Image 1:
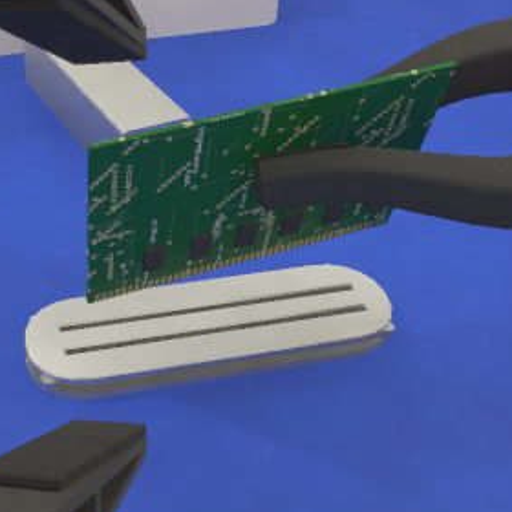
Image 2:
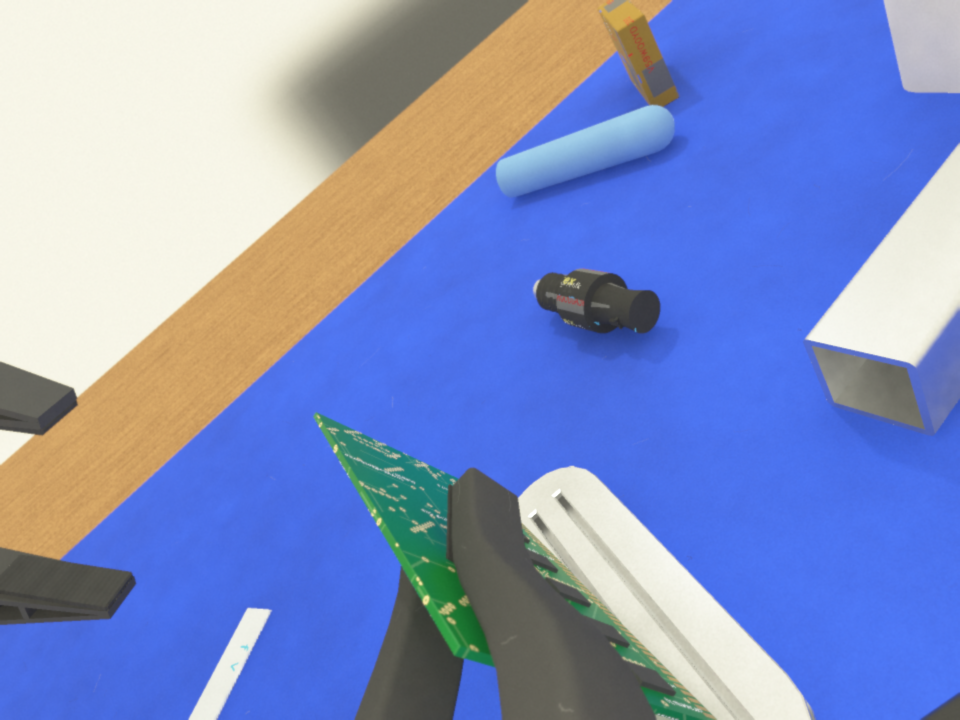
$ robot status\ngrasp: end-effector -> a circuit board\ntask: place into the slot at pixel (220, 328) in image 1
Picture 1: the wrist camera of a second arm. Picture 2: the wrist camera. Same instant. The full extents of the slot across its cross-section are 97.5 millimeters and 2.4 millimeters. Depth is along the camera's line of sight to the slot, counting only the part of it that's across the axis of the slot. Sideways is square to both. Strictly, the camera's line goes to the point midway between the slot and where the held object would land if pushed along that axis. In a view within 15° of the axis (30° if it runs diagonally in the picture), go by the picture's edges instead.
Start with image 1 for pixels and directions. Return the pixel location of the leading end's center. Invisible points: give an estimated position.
[242, 260]
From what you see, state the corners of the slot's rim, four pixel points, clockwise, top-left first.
[70, 347], [359, 305], [362, 309], [71, 353]
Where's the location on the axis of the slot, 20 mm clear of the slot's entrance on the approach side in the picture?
[224, 278]
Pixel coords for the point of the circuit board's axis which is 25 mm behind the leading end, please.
[255, 207]
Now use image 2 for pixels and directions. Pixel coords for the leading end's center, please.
[579, 584]
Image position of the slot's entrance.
[608, 616]
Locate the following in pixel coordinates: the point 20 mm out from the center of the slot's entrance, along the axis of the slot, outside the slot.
[575, 581]
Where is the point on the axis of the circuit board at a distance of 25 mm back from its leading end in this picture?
[507, 554]
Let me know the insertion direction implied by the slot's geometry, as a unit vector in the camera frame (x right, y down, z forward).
[0.54, 0.66, 0.53]
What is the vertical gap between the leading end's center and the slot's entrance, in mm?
25
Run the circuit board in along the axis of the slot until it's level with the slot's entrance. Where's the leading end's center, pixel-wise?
[621, 629]
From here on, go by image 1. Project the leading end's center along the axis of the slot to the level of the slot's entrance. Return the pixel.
[236, 324]
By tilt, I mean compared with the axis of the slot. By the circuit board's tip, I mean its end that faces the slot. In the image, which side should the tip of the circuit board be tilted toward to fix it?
Right
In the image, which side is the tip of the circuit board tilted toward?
Left
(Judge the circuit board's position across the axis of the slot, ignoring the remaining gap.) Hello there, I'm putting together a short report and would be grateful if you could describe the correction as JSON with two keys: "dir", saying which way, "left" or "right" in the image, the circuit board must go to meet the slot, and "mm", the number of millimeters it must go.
{"dir": "left", "mm": 5}
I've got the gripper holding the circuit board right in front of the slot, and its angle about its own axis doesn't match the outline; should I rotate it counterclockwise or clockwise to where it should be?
Rotate it 7.3° clockwise.
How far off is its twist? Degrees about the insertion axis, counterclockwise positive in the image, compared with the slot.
+7.3
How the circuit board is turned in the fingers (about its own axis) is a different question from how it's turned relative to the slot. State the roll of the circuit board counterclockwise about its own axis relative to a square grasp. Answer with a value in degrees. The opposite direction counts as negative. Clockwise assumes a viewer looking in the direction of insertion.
18.7
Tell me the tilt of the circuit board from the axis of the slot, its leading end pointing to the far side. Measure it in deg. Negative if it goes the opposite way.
16.7
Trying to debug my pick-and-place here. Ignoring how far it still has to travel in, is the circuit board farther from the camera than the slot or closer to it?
Farther
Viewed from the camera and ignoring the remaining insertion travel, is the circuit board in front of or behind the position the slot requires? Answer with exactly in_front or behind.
behind
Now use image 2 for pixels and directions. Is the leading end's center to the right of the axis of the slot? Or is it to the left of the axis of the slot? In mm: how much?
0 mm
